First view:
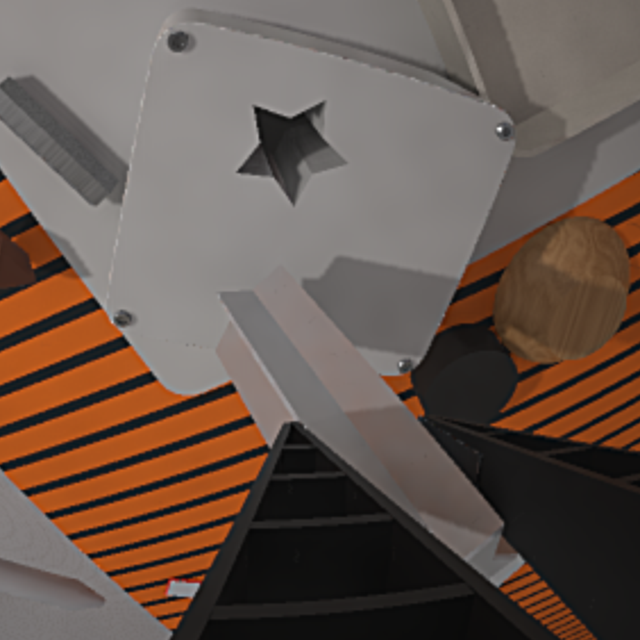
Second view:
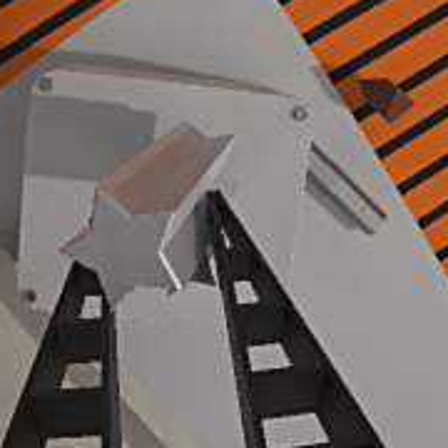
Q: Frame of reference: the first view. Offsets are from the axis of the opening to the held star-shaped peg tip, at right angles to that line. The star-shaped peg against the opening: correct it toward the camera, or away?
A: toward the camera

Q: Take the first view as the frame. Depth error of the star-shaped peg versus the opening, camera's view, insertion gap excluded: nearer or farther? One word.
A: farther

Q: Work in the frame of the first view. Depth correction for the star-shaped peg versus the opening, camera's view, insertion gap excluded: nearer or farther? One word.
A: nearer

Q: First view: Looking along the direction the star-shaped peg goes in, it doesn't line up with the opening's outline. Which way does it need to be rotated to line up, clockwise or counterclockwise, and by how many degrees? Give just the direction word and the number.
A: clockwise 12.0

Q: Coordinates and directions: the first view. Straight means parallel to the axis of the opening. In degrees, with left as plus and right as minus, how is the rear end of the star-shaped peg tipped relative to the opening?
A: -15.4°

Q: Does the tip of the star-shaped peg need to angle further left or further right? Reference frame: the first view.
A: Further right

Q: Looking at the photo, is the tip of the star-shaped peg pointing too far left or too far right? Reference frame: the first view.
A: It's pointing too far left.

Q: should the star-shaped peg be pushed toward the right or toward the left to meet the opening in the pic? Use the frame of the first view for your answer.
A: toward the right
